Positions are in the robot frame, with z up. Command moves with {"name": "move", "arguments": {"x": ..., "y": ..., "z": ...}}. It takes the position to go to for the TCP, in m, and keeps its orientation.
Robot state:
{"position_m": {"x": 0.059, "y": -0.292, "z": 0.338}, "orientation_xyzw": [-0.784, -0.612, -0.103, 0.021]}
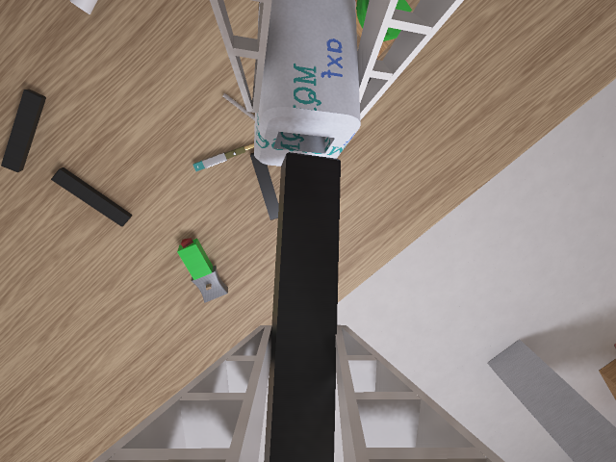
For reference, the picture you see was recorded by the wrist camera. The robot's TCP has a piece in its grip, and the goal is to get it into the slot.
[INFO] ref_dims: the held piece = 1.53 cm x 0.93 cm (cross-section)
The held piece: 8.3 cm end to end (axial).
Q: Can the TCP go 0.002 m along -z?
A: {"name": "move", "arguments": {"x": 0.059, "y": -0.292, "z": 0.336}}
